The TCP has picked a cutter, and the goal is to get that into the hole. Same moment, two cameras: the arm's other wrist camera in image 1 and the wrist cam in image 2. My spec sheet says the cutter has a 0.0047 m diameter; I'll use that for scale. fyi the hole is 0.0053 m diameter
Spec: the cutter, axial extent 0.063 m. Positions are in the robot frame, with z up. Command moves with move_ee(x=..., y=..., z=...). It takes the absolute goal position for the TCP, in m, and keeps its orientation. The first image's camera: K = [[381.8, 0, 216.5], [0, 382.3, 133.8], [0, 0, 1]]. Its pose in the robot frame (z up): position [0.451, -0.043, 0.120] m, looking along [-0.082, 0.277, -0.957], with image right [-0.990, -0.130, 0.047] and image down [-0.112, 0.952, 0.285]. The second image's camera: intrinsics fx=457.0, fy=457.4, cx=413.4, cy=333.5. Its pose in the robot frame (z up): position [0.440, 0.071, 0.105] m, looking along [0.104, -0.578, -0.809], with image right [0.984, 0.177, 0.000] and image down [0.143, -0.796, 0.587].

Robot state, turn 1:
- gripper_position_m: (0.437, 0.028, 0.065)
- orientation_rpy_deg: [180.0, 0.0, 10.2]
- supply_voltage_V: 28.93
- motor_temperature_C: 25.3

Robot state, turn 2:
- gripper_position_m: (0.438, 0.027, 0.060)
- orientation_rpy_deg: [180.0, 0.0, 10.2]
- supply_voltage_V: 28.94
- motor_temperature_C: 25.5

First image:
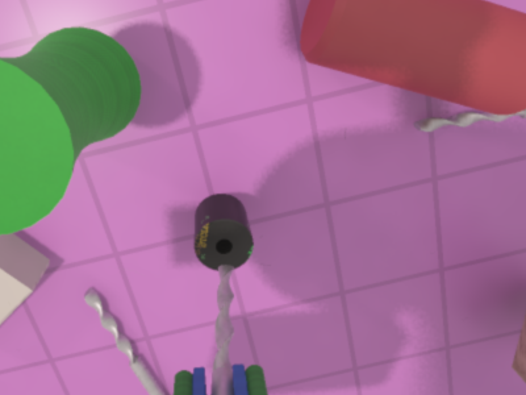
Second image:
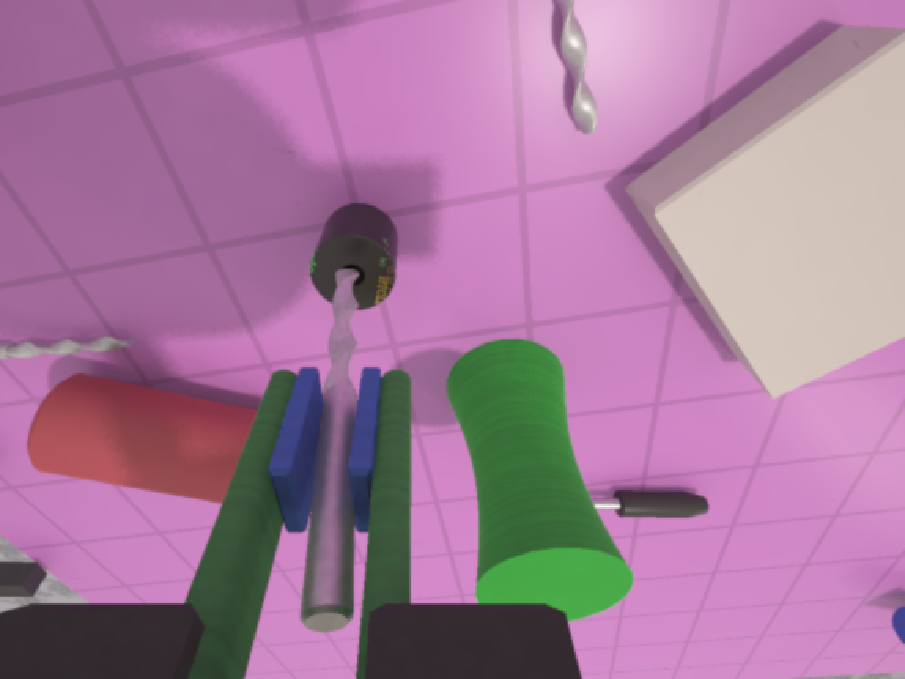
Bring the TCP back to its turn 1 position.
move_ee(x=0.437, y=0.028, z=0.065)
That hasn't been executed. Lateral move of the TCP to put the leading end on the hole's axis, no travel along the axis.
move_ee(x=0.439, y=0.024, z=0.060)
